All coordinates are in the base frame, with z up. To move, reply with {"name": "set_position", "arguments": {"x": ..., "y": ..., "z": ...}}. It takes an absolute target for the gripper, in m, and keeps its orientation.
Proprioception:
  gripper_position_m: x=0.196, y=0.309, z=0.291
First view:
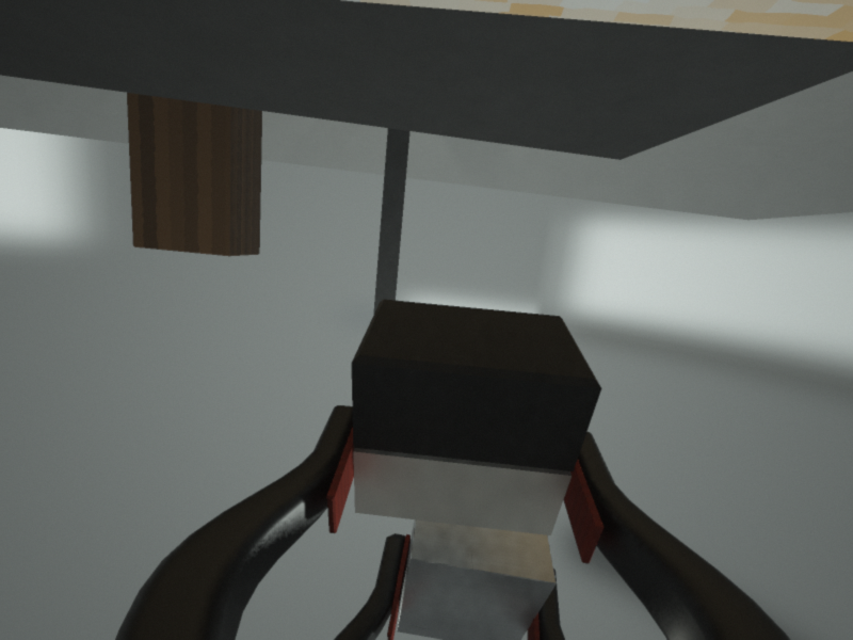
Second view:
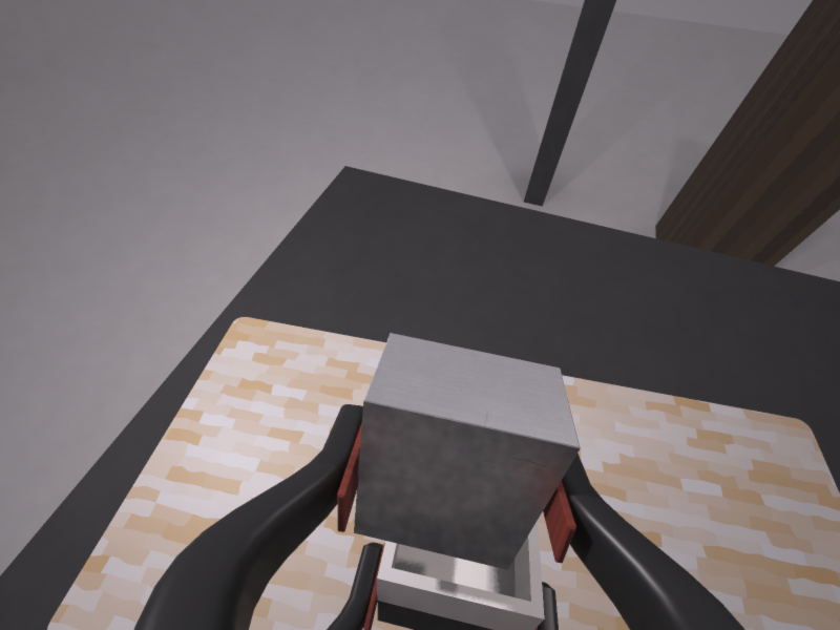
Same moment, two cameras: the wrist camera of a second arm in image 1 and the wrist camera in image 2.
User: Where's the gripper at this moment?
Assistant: x=0.196, y=0.309, z=0.291
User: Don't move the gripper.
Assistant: {"name": "set_position", "arguments": {"x": 0.196, "y": 0.309, "z": 0.291}}
